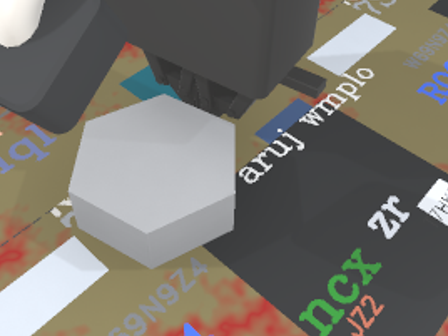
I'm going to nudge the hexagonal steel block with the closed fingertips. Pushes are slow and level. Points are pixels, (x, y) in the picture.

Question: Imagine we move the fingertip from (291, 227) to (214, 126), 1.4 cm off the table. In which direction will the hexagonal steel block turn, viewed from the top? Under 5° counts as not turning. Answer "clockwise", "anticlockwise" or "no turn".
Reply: anticlockwise

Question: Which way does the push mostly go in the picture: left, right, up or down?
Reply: up
